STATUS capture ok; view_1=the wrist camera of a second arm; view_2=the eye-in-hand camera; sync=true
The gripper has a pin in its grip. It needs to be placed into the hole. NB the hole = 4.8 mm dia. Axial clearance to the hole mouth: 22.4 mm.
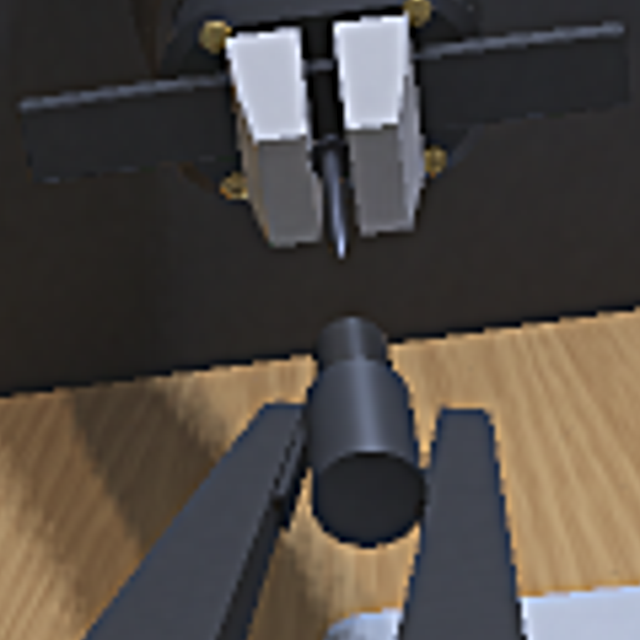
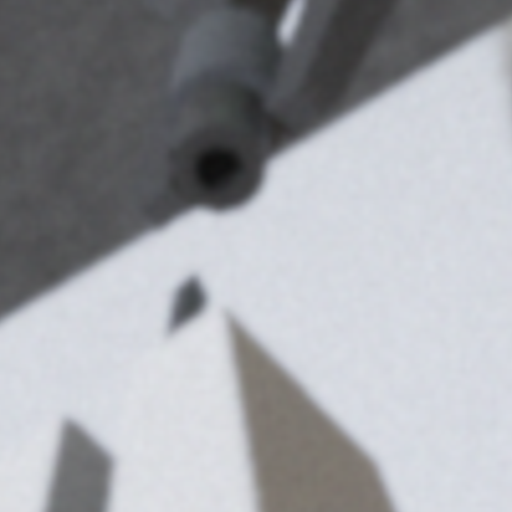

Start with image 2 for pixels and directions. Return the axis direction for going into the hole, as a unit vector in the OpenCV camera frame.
[0.08, -0.32, 0.94]
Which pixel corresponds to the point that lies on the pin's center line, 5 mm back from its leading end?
(189, 303)
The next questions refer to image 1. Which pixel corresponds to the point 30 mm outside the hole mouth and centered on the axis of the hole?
(337, 239)
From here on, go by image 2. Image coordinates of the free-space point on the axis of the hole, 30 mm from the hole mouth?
(198, 330)
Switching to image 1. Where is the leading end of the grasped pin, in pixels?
(340, 257)
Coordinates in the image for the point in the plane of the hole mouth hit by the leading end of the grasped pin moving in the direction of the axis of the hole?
(350, 343)
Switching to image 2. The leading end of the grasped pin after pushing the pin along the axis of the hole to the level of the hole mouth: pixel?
(210, 161)
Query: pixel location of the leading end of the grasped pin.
(194, 272)
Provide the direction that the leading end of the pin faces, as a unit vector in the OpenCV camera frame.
[0.08, -0.33, 0.94]
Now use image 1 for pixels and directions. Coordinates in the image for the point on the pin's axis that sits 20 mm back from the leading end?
(333, 192)
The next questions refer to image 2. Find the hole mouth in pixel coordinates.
(219, 170)
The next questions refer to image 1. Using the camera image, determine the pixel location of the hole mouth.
(351, 351)
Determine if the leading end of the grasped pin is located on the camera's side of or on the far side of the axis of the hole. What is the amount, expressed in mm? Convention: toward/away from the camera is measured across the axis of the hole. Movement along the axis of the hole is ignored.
1.1 mm to the camera's side
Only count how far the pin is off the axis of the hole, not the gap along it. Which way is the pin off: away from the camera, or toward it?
toward
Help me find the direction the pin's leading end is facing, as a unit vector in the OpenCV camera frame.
[0.16, 0.45, -0.88]
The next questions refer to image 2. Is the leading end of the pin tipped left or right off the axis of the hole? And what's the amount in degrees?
0°
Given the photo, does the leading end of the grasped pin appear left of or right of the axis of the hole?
left
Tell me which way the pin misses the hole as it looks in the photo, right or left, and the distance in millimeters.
Left, 0.9 millimeters
